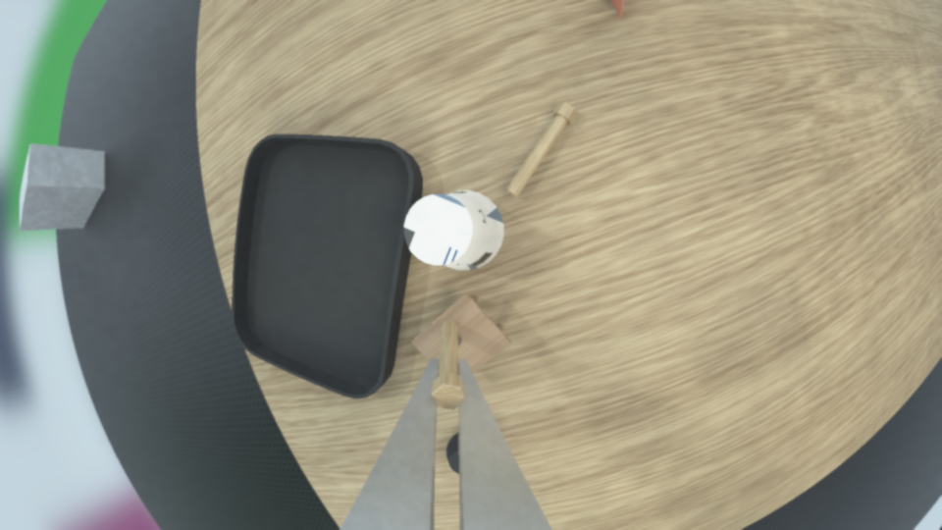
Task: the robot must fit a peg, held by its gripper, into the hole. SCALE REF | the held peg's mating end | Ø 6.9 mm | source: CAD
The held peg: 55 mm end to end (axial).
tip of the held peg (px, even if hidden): (449, 326)
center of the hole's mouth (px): (453, 339)
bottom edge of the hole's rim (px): (453, 346)
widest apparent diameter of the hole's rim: 15 px
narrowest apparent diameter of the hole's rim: 14 px
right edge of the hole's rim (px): (460, 339)
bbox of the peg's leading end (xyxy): [443, 321, 455, 331]
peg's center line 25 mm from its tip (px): (449, 352)
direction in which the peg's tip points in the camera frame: [-0.04, -0.24, 0.97]
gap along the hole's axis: 1 mm
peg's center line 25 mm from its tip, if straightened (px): (435, 342)
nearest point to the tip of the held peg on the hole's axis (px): (453, 339)
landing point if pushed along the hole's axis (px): (450, 325)
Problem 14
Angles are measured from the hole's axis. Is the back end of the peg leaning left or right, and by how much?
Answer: Right, 13°
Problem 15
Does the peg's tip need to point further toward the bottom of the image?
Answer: Yes
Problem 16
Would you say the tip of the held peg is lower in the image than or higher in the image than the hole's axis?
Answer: higher
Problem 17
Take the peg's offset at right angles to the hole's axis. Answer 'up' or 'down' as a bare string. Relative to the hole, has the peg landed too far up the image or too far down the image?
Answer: up
